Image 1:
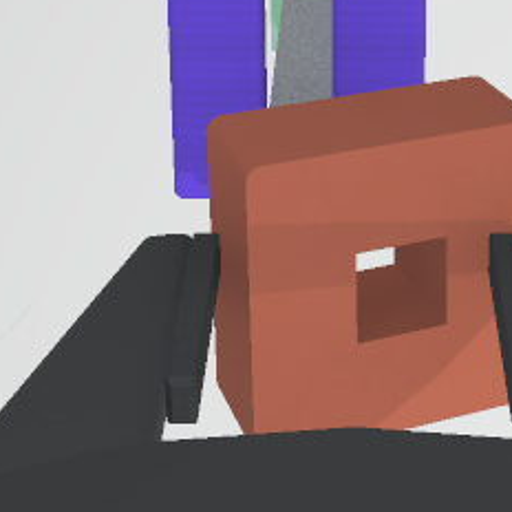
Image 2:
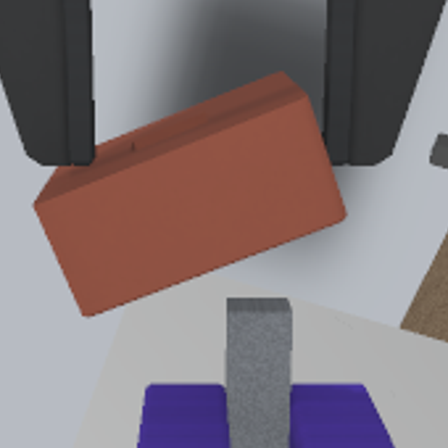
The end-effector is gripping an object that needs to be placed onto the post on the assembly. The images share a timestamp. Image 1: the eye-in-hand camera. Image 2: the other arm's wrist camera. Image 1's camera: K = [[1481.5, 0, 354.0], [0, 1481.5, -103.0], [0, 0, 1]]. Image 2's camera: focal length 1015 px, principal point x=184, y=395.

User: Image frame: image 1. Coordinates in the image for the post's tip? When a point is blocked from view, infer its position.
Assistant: x=294, y=231
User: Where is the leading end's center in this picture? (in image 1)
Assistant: x=352, y=231
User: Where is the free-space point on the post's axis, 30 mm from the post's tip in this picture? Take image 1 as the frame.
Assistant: x=280, y=433
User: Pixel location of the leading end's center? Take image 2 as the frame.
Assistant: x=209, y=237
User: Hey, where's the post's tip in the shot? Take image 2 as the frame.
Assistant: x=258, y=304
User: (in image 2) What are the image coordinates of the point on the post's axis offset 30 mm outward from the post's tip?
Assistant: x=264, y=19
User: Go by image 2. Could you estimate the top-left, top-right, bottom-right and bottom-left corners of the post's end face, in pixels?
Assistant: x=226, y=297, x=287, y=297, x=293, y=312, x=228, y=312
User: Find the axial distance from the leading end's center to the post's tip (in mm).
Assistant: 8 mm
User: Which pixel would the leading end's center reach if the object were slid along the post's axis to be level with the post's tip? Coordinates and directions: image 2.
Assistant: x=209, y=315
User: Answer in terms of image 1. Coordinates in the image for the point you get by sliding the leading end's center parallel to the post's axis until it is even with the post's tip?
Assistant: x=352, y=185
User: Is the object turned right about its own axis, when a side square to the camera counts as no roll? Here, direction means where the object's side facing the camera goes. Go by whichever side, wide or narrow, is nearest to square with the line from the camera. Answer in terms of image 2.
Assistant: No
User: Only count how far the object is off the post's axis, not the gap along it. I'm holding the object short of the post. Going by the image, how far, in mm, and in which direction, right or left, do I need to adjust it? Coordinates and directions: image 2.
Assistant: 5 mm, right
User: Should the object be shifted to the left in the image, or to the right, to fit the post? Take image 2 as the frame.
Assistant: It should be shifted to the right.
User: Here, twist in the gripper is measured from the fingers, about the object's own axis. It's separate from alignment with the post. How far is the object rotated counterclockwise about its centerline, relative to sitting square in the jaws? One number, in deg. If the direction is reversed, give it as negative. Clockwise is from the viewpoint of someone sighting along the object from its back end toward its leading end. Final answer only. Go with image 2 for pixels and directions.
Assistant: 0.8
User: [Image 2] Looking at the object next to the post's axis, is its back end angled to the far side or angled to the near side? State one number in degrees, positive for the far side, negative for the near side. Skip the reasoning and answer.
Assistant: -5.3
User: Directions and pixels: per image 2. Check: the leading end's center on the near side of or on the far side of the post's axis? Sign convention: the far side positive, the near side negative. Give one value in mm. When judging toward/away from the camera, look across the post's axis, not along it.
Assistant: -5
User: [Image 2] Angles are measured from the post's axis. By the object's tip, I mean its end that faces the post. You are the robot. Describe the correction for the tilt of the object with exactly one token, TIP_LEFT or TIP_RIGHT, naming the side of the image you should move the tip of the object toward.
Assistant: TIP_LEFT
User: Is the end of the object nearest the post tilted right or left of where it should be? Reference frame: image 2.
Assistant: right
